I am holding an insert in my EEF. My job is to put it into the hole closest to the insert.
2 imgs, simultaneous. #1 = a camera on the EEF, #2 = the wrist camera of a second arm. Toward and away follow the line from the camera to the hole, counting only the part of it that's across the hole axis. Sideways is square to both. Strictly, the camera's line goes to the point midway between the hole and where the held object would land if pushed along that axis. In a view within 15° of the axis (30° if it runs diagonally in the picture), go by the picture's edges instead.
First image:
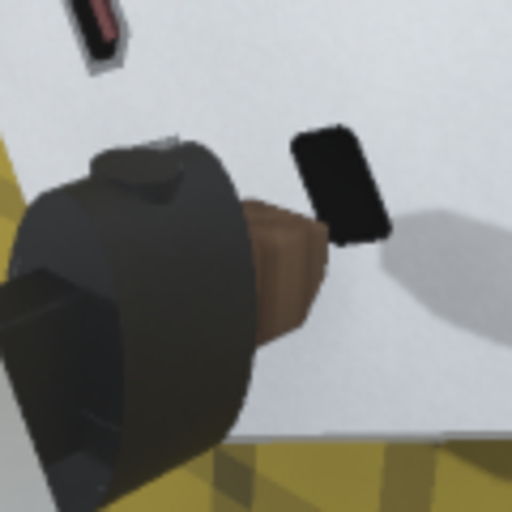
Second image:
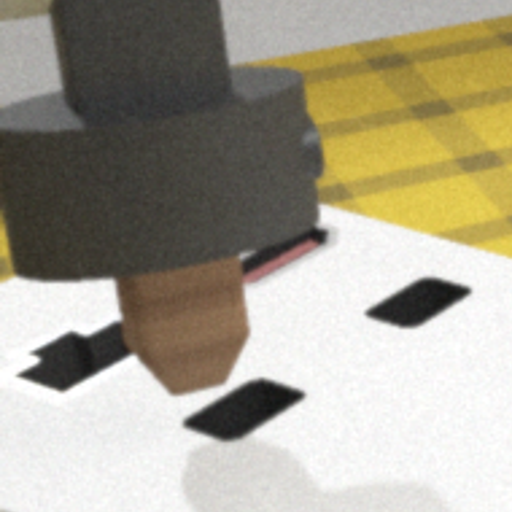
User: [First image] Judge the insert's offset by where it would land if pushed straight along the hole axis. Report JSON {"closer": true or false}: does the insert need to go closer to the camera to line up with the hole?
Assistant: {"closer": true}
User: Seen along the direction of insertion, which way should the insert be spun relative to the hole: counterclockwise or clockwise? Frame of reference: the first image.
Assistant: It should be spun counterclockwise.
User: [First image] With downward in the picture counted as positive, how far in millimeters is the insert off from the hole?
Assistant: +2.8 mm
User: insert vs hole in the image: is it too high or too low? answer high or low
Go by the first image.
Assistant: low
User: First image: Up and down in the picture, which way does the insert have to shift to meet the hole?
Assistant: Up
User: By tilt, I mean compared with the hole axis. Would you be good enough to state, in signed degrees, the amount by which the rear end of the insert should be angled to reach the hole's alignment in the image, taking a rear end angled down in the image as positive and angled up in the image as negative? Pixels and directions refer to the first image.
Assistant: +4°
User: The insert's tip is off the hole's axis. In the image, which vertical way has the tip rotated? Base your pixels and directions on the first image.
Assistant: Down
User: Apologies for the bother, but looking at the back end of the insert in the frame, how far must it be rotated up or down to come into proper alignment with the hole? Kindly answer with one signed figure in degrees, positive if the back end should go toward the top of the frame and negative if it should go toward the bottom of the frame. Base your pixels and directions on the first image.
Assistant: -4°
